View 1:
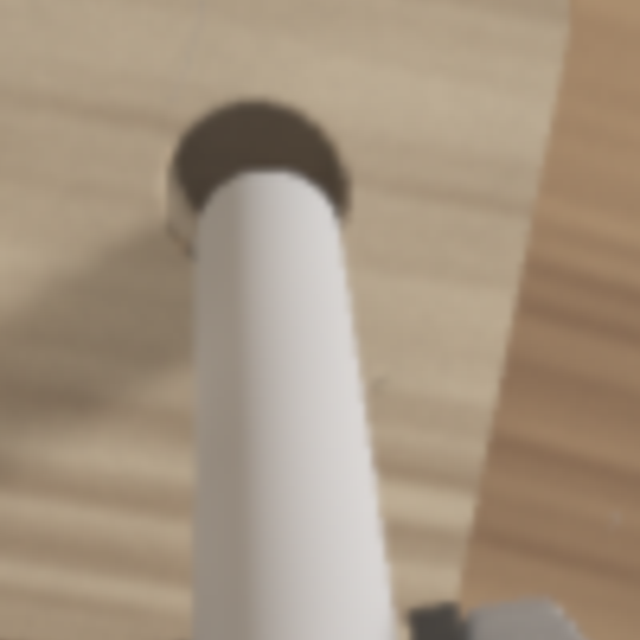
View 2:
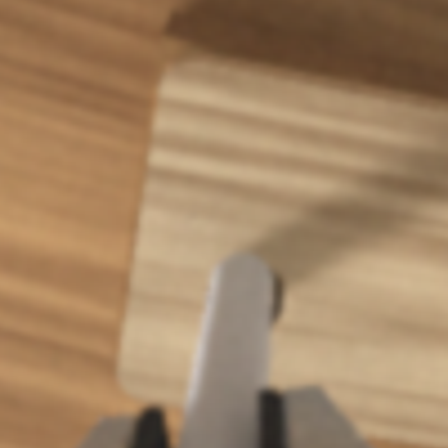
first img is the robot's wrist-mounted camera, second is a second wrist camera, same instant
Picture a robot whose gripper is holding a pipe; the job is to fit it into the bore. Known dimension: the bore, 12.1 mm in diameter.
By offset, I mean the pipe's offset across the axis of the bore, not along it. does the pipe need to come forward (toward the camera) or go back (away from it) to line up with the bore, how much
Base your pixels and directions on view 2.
back, 3.2 mm
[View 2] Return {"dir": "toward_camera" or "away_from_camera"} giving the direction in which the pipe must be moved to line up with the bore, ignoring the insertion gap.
{"dir": "away_from_camera"}
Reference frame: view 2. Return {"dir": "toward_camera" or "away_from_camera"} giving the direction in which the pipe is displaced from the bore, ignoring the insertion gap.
{"dir": "toward_camera"}
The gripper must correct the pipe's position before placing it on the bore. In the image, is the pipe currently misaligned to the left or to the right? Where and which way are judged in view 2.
To the left
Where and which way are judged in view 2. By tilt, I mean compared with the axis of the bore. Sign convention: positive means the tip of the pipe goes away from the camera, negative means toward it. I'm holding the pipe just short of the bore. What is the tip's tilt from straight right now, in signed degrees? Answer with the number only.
2
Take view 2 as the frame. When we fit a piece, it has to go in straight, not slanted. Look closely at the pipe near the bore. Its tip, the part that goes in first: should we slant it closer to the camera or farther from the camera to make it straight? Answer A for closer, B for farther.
A
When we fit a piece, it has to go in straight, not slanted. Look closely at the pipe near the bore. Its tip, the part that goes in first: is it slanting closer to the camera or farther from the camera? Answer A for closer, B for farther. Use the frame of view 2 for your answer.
B
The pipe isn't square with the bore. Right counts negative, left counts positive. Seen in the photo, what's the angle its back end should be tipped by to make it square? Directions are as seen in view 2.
-2°
